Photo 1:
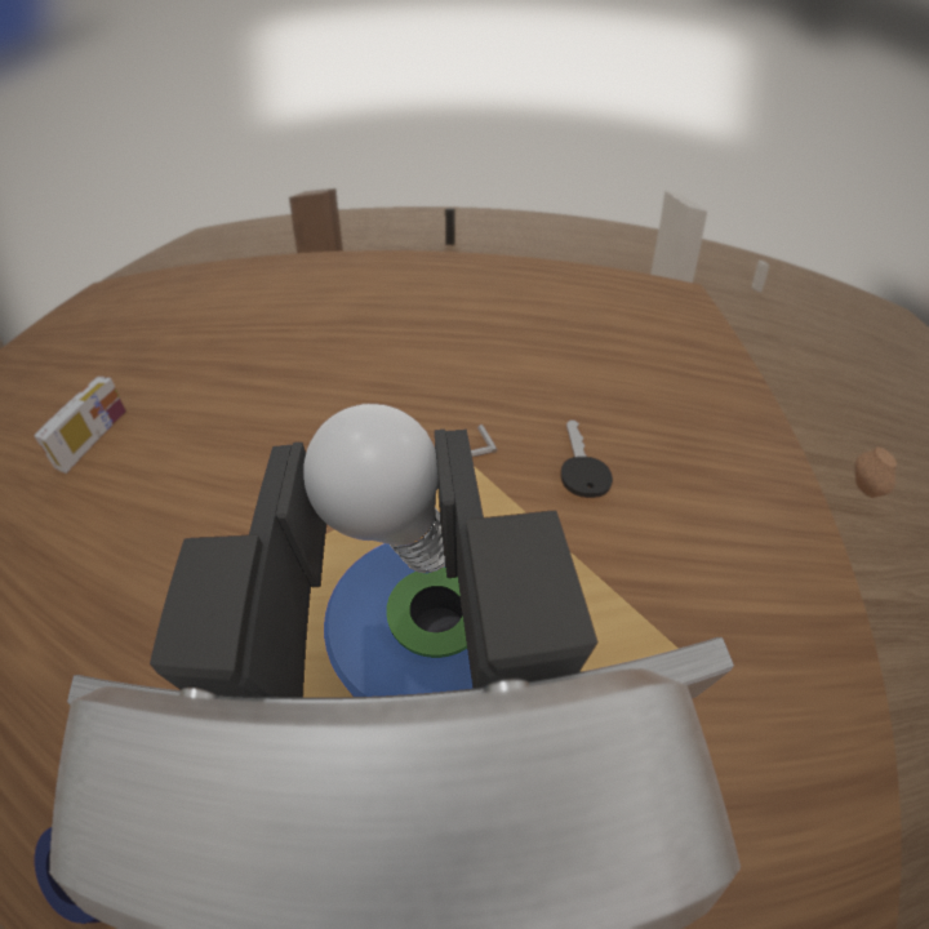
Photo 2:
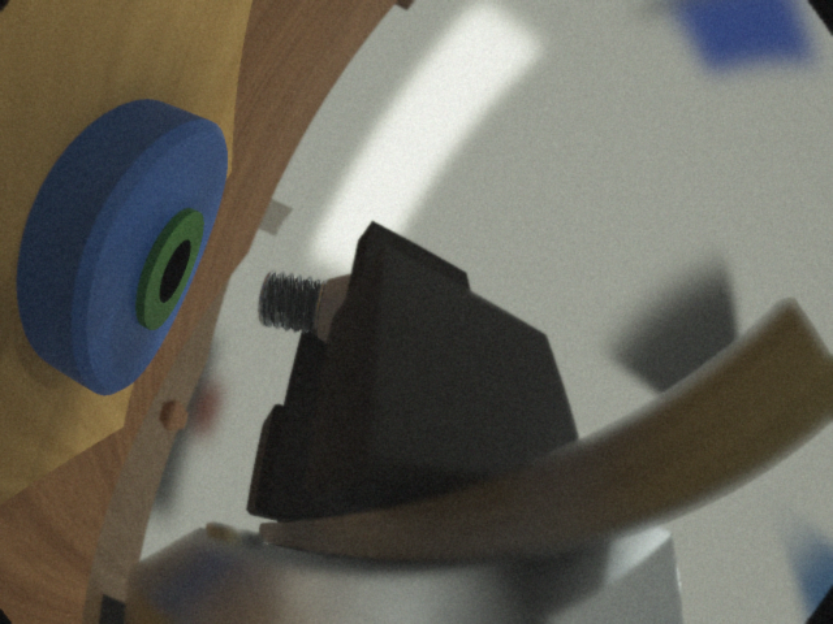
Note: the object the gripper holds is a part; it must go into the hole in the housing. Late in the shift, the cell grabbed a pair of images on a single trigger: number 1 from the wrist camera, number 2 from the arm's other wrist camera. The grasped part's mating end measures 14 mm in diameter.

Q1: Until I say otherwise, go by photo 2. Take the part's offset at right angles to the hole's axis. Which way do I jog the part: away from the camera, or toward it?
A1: toward
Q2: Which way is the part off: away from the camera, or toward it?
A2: away
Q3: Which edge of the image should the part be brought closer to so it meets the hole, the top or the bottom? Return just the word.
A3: bottom
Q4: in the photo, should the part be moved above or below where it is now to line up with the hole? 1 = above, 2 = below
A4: 2
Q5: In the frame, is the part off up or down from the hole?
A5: up
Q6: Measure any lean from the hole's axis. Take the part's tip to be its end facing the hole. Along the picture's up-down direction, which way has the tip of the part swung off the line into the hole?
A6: Downward
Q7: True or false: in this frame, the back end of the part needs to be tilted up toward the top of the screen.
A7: False
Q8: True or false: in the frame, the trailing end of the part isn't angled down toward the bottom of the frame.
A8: True
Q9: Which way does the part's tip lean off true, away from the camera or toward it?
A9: Away
